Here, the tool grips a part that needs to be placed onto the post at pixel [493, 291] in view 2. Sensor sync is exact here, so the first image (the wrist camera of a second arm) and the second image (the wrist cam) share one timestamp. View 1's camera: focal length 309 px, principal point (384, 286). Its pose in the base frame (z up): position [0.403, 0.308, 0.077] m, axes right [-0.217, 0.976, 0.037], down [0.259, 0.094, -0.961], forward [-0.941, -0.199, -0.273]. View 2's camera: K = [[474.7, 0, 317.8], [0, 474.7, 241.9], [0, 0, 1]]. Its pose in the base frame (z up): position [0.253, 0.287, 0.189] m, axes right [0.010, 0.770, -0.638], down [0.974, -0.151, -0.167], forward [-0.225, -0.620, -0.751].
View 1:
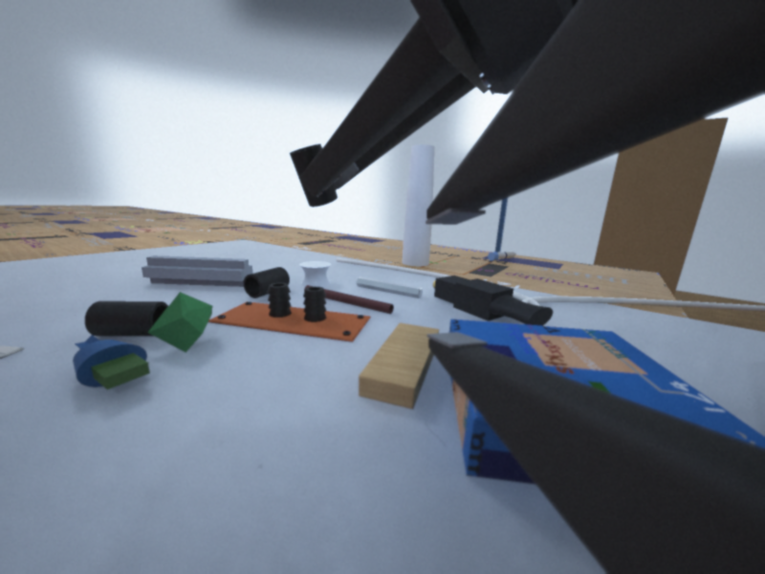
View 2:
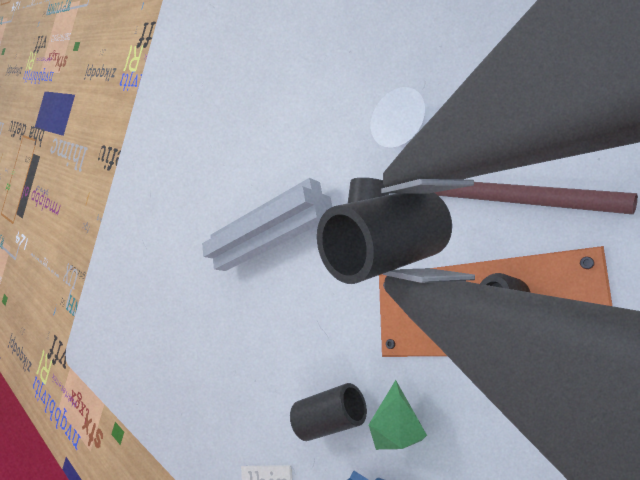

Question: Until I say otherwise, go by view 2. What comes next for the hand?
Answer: Swing the part's back end 22° toward the top of the picture and 3° nearer to the camera, pivoting on its leading end. Shift the part 13.3 mm toward the bottom of the picture and 5.3 mm nearer to the camera. Then slide it straight on.
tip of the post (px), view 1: (314, 288)
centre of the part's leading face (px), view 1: (323, 201)
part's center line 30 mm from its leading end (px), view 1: (305, 150)
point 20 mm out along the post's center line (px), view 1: (313, 256)
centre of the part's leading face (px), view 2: (423, 222)
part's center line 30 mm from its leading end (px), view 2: (346, 244)
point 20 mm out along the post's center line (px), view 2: (470, 285)
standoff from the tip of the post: 51.9 mm
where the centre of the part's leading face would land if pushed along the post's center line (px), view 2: (491, 251)
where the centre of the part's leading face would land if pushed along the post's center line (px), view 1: (324, 283)
